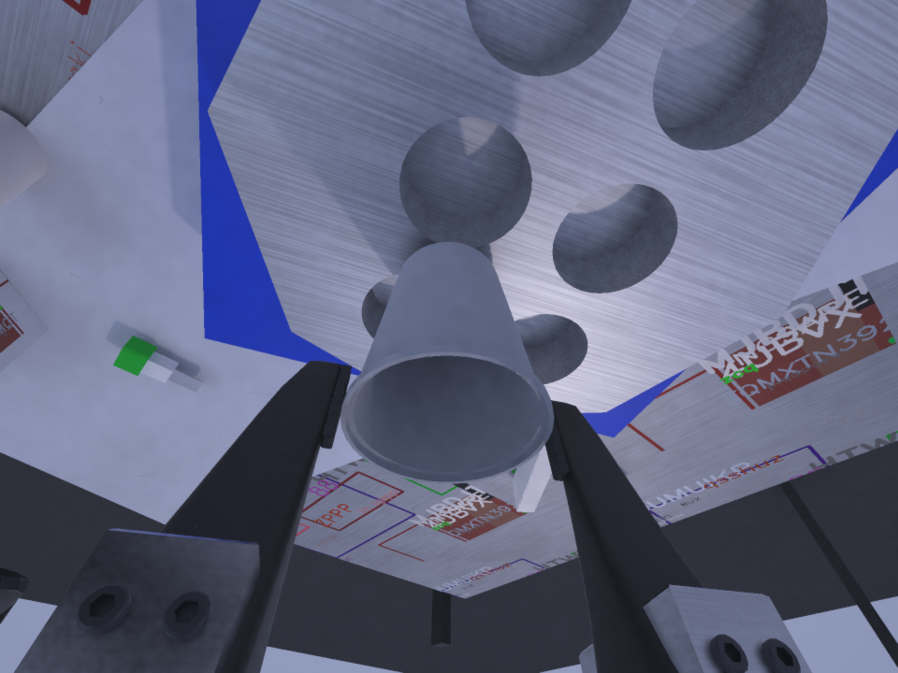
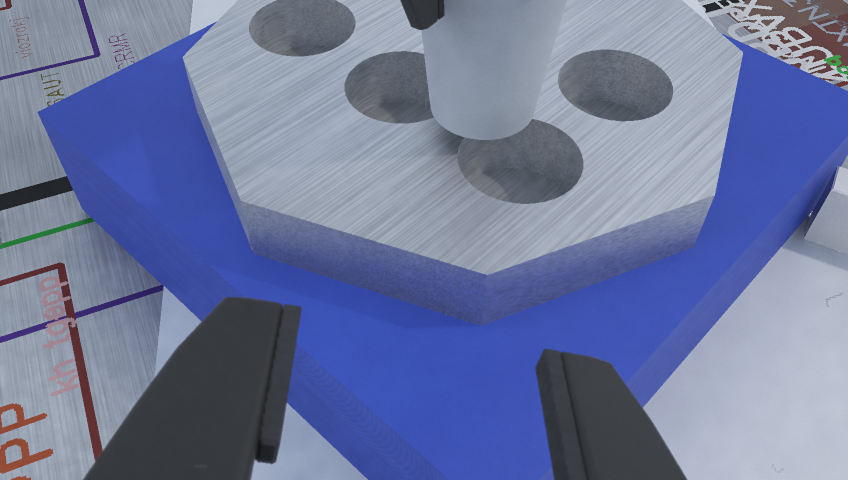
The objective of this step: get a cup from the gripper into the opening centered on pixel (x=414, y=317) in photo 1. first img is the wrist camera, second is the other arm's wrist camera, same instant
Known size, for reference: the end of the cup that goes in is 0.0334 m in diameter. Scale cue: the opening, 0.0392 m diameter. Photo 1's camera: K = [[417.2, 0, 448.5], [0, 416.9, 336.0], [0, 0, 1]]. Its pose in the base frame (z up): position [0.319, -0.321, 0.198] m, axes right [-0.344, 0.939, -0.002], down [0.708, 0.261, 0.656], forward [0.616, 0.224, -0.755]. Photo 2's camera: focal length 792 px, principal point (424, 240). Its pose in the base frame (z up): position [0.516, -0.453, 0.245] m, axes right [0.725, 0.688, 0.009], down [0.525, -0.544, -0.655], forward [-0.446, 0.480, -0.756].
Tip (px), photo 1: (448, 287)
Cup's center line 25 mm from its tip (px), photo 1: (447, 335)
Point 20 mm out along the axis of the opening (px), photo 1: (410, 354)
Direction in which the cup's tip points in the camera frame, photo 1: [0.00, -0.66, 0.75]
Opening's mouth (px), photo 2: (520, 158)
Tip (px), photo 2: (482, 105)
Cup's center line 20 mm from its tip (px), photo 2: (486, 53)
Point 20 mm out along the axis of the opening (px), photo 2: (527, 108)
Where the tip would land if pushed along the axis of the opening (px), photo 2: (481, 118)
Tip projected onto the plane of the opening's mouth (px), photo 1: (448, 277)
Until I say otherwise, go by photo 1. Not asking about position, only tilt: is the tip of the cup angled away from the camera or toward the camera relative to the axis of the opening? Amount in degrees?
0.0 deg
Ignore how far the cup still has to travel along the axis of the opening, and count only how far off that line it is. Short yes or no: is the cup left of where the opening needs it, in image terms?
No
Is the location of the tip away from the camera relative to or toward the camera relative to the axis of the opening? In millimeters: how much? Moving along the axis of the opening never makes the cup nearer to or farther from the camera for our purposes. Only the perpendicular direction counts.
18.6 mm toward
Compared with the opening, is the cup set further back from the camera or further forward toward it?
Further forward
